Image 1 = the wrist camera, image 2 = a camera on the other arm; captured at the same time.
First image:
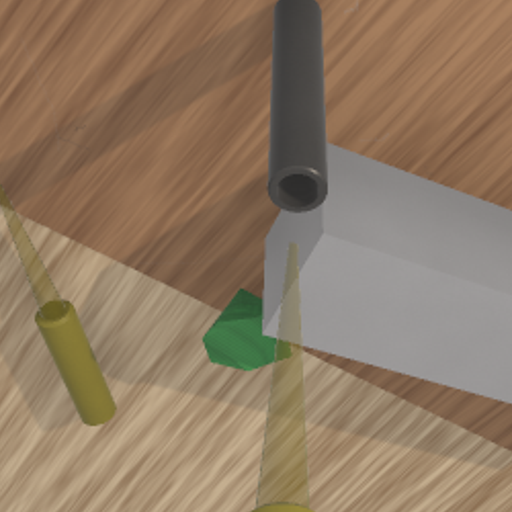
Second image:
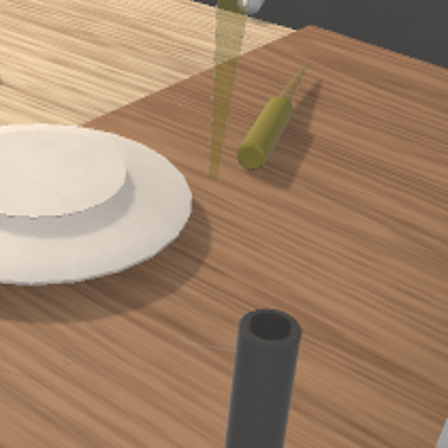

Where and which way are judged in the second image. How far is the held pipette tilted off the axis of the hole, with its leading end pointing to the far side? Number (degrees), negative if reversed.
1
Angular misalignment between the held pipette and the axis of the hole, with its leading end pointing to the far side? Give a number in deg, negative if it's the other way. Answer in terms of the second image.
1
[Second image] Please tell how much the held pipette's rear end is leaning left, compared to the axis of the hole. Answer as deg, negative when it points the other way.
-1
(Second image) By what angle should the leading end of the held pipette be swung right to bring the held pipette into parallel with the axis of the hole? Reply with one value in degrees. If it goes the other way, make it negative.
1
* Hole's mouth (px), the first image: [297, 191]
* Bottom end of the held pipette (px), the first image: [293, 245]
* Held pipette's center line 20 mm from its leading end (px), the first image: [289, 341]
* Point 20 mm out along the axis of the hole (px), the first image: [298, 264]
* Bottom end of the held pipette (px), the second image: [213, 178]
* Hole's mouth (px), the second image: [270, 326]
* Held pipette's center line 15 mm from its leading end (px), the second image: [223, 91]
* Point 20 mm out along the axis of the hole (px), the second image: [283, 228]
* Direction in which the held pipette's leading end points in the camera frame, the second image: [-0.08, 0.82, 0.57]
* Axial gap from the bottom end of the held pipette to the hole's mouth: 28.7 mm
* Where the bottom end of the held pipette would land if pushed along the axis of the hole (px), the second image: [200, 323]
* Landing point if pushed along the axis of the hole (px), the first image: [293, 137]
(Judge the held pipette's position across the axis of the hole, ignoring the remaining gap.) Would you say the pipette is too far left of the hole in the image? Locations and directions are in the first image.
Yes
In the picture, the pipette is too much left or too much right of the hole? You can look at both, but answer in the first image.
Too much left
